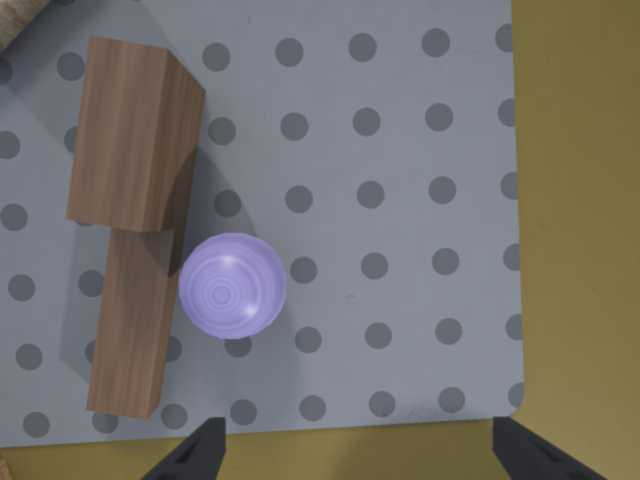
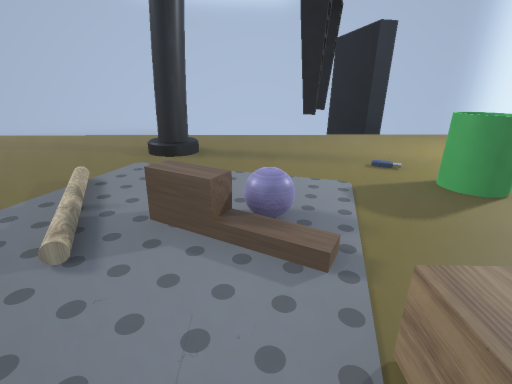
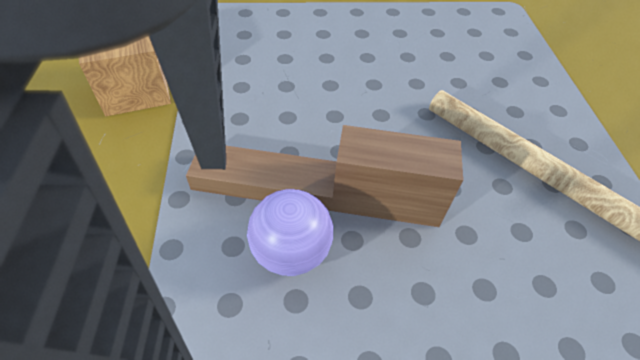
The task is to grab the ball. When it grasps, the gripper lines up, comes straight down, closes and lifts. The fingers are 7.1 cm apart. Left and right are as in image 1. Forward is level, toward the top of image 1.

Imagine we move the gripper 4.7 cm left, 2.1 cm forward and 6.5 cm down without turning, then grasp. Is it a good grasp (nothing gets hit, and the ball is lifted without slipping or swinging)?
Yes
